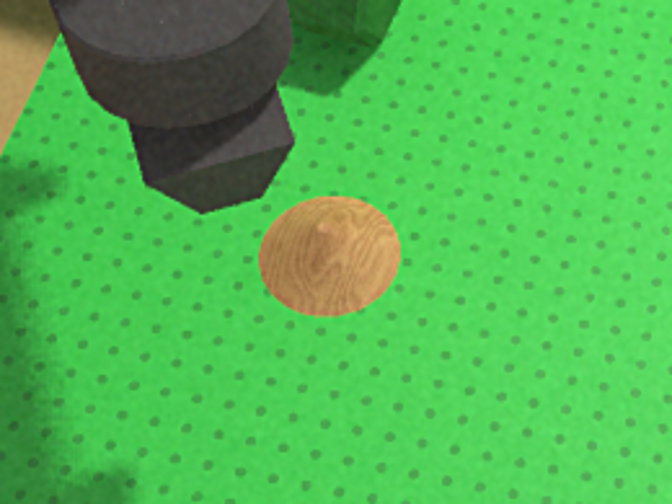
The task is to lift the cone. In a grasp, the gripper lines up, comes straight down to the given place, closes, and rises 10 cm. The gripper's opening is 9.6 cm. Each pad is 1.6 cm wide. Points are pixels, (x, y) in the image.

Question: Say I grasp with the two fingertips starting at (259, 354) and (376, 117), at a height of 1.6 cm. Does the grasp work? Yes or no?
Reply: No
